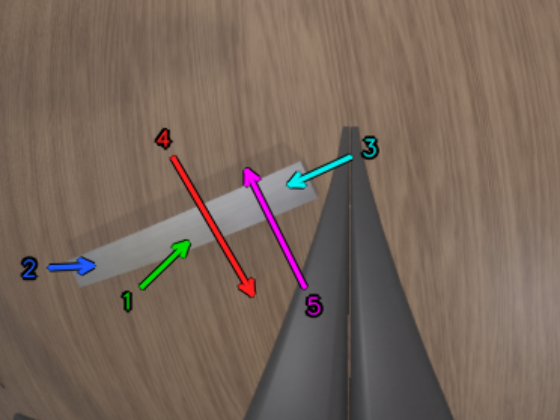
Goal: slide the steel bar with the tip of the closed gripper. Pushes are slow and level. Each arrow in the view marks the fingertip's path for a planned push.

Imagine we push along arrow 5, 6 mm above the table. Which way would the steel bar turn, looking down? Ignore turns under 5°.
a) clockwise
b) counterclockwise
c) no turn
b

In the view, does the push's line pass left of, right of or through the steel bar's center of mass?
Right of it

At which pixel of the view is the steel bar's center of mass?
(169, 237)

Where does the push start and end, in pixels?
From (304, 286) to (247, 170)
